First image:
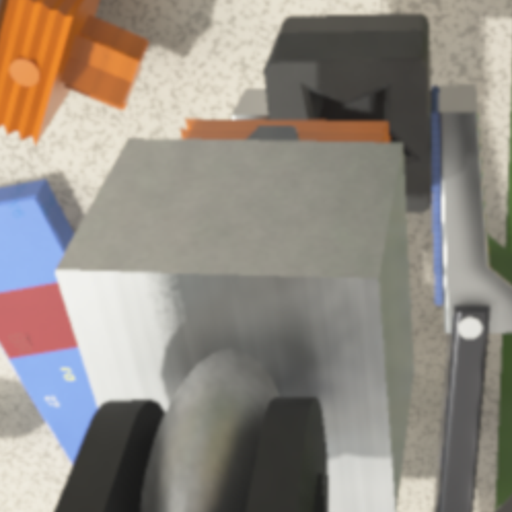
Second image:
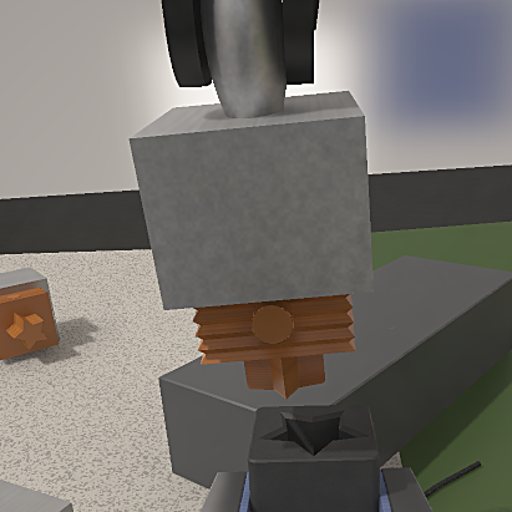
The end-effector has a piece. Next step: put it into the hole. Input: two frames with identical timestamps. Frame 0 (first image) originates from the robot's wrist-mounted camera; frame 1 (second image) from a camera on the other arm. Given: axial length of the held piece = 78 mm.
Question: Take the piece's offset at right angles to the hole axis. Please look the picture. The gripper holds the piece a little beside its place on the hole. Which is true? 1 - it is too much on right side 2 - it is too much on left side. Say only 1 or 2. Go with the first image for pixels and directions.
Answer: 2

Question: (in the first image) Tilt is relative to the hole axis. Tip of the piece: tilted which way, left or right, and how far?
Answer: 2° to the right

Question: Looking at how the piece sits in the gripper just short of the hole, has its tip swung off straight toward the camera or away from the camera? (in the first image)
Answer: Its tip has swung 8° toward the camera.

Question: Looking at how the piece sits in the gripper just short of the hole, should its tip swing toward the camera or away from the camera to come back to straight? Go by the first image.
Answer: Its tip should swing 8° away from the camera.
